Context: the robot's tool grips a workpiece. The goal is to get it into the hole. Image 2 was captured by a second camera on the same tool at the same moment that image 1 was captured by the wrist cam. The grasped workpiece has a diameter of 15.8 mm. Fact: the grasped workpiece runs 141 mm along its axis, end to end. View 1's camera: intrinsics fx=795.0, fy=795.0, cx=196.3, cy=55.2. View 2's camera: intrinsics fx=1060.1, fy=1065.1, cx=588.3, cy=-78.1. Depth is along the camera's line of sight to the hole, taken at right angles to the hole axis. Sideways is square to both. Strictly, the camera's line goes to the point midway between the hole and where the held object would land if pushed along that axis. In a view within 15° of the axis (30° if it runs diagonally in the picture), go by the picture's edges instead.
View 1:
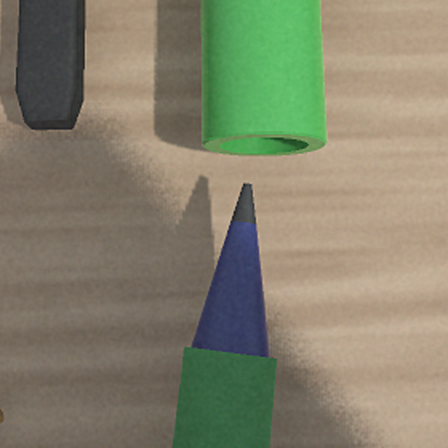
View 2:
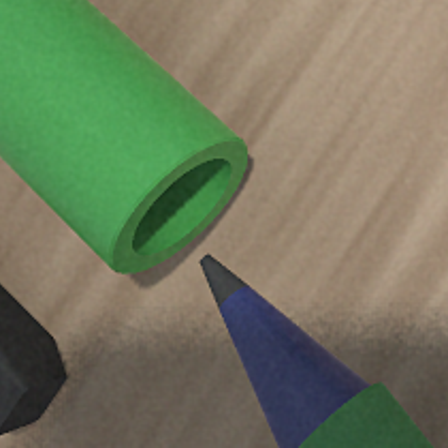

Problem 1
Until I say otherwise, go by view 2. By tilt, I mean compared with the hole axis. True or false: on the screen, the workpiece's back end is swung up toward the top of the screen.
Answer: False
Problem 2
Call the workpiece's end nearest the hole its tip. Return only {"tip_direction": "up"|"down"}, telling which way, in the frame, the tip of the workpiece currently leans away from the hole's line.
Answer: {"tip_direction": "up"}
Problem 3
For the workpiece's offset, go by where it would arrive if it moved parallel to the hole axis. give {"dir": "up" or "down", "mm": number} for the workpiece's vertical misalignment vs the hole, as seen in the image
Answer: {"dir": "down", "mm": 2.8}
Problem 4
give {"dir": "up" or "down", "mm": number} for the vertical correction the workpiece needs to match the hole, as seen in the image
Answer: {"dir": "up", "mm": 2.8}
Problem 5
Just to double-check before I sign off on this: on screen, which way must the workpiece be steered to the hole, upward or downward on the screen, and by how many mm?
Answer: Upward, 2.8 mm
